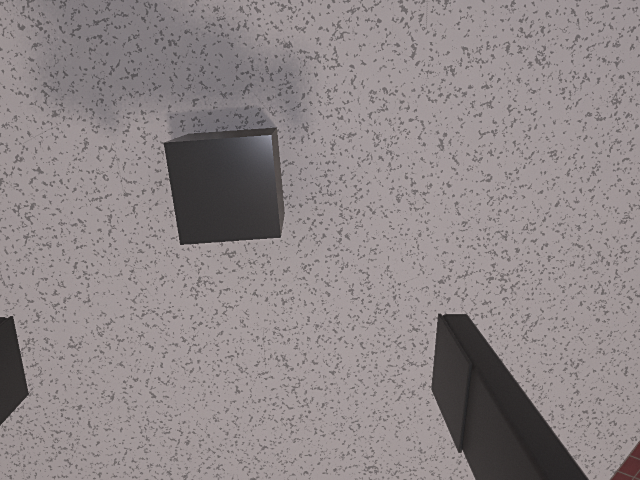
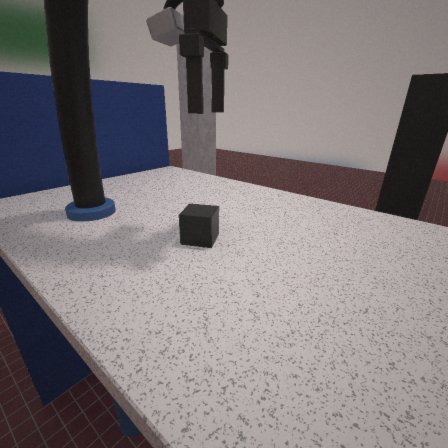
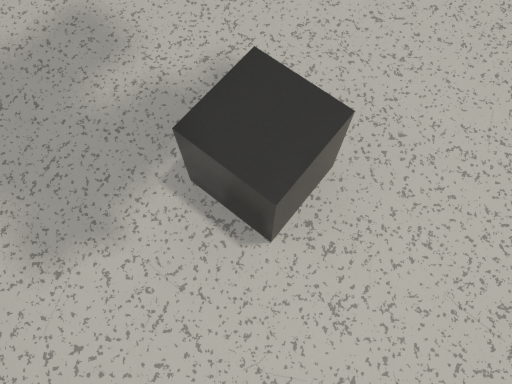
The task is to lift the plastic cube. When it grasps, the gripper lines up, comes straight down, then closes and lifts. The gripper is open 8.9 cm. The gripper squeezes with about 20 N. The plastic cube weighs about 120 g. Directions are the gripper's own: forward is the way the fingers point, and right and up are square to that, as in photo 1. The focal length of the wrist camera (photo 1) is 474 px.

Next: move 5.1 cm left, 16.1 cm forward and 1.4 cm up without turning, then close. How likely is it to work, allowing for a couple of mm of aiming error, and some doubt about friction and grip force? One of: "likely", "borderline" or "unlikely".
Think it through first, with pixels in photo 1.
Open fingertips: [90, 170] and [261, 171]
Their height above the table: 3.2 cm
Way in: a finger hits the plastic cube at [257, 158].
Answer: unlikely
